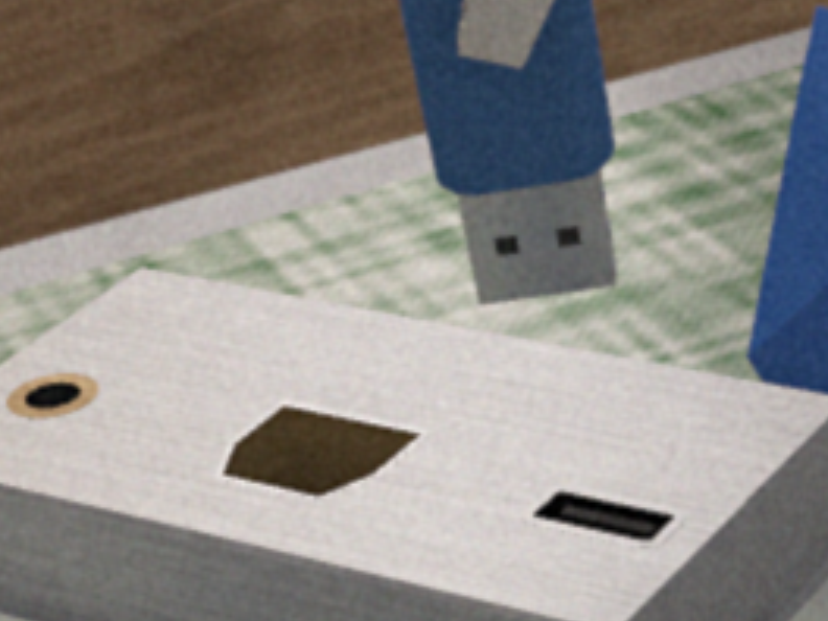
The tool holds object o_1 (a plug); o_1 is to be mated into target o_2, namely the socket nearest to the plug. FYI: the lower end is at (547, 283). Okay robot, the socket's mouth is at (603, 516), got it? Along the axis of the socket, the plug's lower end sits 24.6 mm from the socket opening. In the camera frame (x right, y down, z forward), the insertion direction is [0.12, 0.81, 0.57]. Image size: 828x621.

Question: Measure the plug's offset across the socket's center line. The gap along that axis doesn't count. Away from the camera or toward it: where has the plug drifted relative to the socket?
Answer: Toward it
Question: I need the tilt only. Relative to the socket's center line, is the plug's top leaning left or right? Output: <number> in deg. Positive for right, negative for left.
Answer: -4
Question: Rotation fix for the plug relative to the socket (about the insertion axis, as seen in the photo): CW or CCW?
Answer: CW
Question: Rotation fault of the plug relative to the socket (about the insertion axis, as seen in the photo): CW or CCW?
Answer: CCW
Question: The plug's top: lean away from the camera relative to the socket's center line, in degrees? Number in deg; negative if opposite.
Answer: -7
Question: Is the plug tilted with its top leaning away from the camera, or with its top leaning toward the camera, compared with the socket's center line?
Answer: Toward
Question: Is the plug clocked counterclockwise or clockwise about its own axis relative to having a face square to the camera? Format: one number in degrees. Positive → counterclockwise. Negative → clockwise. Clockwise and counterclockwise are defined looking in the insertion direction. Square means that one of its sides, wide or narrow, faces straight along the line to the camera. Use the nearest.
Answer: -5
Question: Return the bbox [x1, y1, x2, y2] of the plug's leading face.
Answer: [479, 259, 617, 307]
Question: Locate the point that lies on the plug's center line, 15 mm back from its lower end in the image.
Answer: (519, 131)
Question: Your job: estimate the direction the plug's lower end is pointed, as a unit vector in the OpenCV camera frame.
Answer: [0.19, 0.73, 0.66]
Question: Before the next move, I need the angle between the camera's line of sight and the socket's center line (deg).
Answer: 60
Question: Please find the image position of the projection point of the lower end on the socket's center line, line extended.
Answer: (581, 272)
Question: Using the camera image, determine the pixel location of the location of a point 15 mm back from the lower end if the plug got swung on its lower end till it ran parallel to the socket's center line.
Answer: (531, 119)
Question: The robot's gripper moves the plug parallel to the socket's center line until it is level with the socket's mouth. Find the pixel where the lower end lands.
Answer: (571, 528)
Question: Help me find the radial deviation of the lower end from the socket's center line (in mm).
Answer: 3.3
